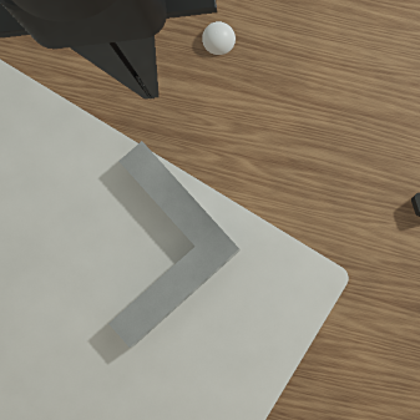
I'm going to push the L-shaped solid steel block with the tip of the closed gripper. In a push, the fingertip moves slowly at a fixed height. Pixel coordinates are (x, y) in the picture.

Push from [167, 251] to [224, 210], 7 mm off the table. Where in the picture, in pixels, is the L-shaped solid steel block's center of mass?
[173, 244]

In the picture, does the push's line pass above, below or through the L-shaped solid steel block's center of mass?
Through it

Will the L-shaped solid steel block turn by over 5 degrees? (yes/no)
no
